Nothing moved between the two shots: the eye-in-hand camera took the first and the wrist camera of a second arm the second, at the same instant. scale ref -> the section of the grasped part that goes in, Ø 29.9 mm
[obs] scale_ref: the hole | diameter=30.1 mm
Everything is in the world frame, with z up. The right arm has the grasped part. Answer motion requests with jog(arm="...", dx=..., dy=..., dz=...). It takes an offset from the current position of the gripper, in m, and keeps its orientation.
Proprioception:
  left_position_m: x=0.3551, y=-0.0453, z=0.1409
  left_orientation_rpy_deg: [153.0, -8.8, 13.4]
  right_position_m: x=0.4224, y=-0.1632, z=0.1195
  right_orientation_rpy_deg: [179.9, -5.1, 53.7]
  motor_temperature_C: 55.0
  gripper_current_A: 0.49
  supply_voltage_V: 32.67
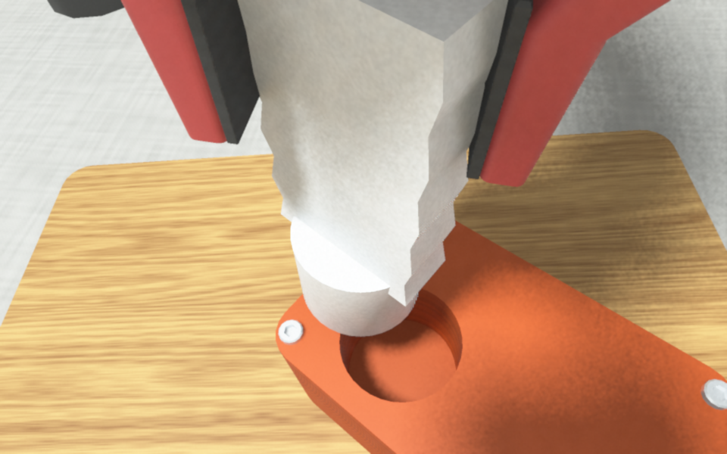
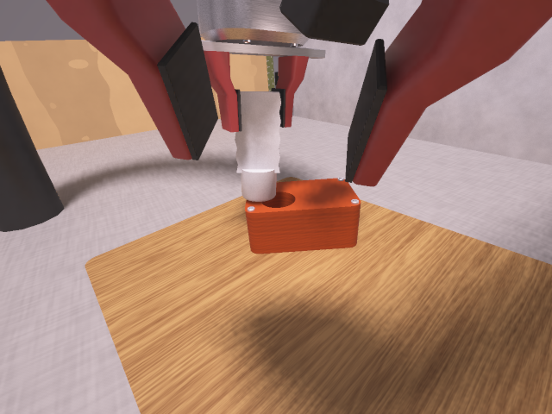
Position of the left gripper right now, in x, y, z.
x=0.3551, y=-0.0453, z=0.1409
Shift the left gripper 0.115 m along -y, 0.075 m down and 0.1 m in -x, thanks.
jog(arm="left", dx=-0.1000, dy=-0.1150, dz=-0.0750)
